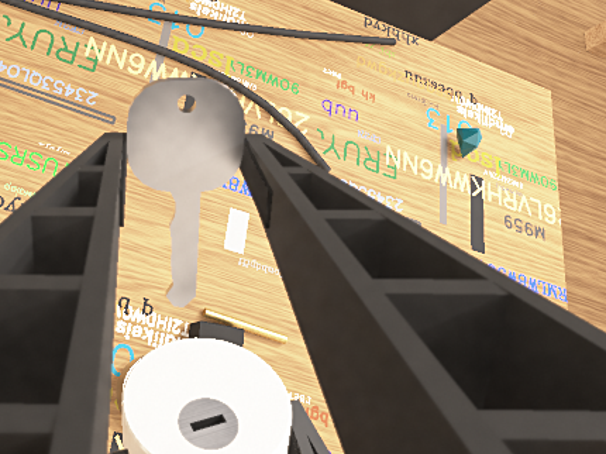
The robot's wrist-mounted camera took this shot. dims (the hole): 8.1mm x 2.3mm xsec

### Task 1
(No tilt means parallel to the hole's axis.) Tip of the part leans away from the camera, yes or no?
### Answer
No
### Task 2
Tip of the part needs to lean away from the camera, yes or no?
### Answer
Yes
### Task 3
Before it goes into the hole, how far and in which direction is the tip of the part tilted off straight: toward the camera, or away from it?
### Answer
8° toward the camera
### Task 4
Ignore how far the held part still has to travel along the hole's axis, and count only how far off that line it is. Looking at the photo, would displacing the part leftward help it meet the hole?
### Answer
No
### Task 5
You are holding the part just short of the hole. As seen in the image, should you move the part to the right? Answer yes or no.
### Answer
Yes
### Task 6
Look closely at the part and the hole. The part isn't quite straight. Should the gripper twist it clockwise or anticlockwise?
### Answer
anticlockwise
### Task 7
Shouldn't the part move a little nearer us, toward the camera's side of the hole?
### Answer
Yes
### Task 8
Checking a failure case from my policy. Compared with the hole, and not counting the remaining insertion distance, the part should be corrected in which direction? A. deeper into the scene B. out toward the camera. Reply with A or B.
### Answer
B
